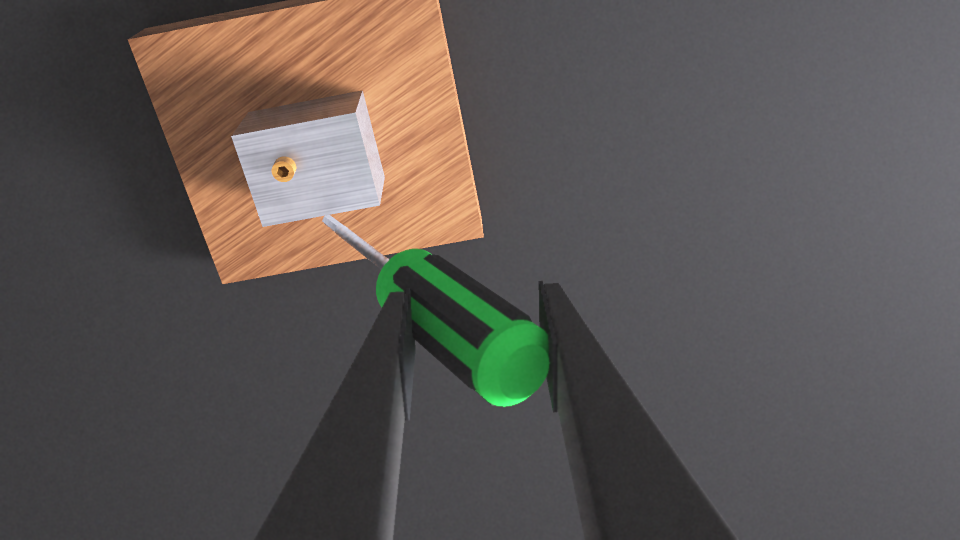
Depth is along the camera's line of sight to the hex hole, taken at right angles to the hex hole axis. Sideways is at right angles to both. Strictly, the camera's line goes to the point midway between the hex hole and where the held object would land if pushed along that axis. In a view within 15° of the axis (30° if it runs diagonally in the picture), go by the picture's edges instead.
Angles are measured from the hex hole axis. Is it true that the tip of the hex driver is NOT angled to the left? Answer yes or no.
no
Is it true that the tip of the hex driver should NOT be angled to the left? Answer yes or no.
yes
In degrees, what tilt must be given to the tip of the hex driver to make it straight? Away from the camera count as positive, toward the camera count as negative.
-17°
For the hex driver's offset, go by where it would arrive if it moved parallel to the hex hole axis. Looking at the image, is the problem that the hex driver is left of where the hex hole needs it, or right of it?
It's right of it.
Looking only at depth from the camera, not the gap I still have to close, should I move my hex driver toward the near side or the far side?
Toward the near side.
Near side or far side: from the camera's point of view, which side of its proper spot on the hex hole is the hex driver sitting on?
Far side
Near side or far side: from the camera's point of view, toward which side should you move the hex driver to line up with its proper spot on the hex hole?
Near side
